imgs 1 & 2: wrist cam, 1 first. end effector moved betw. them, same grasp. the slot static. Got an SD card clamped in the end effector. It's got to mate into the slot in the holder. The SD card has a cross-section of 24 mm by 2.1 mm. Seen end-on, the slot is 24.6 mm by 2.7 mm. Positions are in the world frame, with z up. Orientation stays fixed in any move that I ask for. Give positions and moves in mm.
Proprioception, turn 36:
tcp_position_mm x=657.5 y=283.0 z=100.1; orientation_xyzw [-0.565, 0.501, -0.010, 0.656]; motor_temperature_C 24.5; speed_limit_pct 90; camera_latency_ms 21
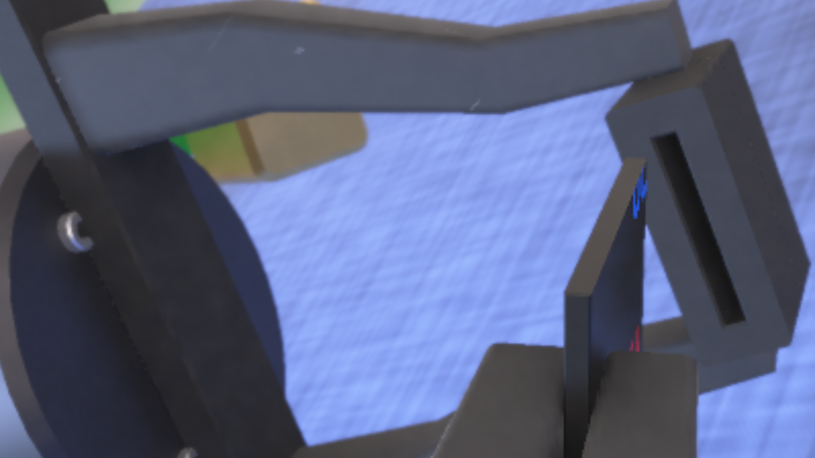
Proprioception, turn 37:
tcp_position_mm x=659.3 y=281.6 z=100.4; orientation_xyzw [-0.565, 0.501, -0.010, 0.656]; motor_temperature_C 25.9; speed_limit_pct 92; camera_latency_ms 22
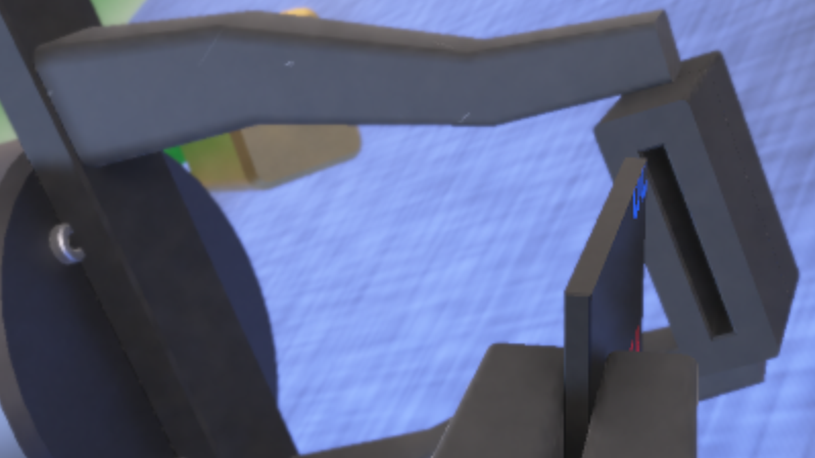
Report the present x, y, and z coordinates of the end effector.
x=659.3 y=281.6 z=100.4
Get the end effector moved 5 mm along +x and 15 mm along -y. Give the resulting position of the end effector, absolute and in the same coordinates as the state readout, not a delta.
x=664.3 y=266.6 z=100.4
